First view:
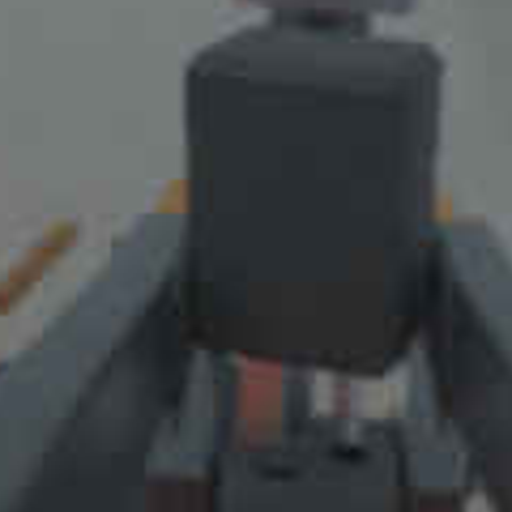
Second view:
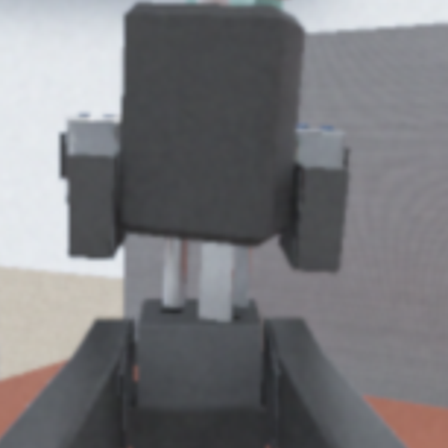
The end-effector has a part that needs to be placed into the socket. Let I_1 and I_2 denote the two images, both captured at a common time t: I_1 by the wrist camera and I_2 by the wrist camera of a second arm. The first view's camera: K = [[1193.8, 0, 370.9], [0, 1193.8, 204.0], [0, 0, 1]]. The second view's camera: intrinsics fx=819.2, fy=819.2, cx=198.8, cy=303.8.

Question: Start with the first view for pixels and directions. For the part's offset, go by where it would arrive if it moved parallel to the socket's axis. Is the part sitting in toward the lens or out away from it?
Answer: out
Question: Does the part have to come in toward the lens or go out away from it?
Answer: in
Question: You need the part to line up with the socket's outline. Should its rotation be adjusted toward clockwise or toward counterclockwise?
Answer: It should be adjusted toward counterclockwise.
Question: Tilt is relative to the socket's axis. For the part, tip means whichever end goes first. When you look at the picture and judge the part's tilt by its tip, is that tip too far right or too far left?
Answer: The tip is too far right.
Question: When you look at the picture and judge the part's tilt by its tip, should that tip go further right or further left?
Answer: The tip should go further left.
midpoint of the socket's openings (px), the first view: (311, 451)
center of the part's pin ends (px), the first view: (310, 433)
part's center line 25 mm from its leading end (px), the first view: (312, 282)
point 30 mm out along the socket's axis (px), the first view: (326, 267)
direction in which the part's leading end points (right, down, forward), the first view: [-0.03, 0.94, 0.34]
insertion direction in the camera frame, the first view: [-0.09, 0.94, 0.34]
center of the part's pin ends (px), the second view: (200, 310)
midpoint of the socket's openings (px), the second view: (199, 310)
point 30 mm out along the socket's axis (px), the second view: (199, 169)
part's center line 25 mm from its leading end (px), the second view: (207, 190)
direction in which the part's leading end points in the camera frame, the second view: [-0.06, 0.97, 0.25]
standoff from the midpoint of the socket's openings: 1 mm
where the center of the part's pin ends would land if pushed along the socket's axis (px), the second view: (200, 314)
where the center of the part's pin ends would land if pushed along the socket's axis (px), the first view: (309, 439)
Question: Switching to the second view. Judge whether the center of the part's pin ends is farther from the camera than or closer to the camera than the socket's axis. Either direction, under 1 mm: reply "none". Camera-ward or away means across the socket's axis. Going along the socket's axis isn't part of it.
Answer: closer
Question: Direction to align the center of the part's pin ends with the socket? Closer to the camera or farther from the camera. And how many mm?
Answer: 4 mm farther
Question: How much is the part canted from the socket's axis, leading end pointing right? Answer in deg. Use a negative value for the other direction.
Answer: -3
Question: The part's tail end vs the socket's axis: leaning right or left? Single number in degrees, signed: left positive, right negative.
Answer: -3
